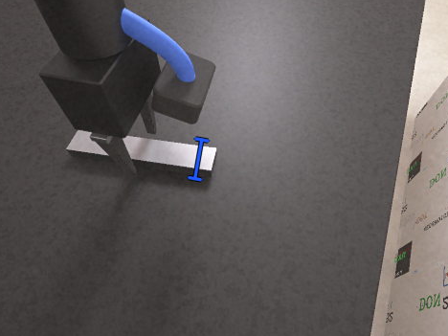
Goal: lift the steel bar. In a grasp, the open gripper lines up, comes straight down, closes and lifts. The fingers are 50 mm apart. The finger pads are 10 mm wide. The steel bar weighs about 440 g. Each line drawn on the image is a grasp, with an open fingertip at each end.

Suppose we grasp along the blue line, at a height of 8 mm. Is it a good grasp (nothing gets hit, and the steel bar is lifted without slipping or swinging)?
No.
